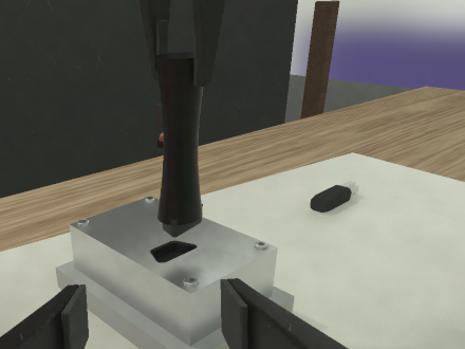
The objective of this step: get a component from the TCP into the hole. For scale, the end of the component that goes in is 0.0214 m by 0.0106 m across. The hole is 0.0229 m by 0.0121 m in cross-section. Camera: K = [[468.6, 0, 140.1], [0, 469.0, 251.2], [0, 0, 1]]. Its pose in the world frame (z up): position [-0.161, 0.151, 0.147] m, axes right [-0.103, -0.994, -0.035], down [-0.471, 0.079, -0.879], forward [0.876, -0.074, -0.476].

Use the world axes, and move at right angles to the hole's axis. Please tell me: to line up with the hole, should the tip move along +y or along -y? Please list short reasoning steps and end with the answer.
Move right ≈ -4.1 mm, along [-0.17, -0.99, 0.00]
Move farther from the camera ≈ 4.4 mm, along [0.99, -0.17, 0.00]
y: -4.1 × -0.99 + 4.4 × -0.17 = 3.3 mm
Final answer: +y
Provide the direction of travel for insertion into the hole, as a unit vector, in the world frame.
[0.00, 0.00, -1.00]
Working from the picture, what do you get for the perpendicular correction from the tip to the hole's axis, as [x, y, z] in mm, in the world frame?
[5.1, 3.3, 0.0]
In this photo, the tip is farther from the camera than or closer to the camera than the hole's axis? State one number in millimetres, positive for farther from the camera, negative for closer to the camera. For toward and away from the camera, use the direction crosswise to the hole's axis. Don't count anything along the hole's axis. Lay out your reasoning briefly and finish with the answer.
Tip at (179, 226), hole at (171, 250)
Gap along the axis ≈ 14.4 mm
Pushed straight in, it lands at (179, 254)
Its miss has a component of 4.5 px closer to the camera
Scale that way ≈ 1.01 px/mm
Offset = 4.5 / 1.01 = 4.5 mm
Final answer: -4.5
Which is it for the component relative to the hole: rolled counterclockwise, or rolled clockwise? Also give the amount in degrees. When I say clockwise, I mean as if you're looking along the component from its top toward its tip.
Counterclockwise, 9°
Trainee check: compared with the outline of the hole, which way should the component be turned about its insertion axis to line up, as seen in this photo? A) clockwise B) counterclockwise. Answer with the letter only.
A
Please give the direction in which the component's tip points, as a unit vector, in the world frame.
[0.01, 0.00, -1.00]
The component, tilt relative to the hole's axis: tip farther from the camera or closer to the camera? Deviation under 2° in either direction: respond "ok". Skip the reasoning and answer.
ok
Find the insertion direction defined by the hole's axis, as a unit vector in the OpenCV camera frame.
[0.03, 0.88, 0.48]
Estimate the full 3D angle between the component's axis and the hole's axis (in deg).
0°
